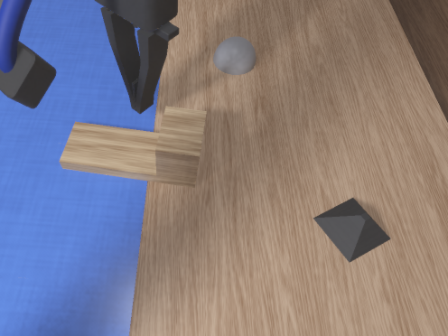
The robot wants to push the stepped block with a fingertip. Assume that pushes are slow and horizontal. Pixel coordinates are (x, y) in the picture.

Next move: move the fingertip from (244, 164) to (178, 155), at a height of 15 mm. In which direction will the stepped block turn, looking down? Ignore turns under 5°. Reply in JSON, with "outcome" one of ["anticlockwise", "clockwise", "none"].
{"outcome": "none"}
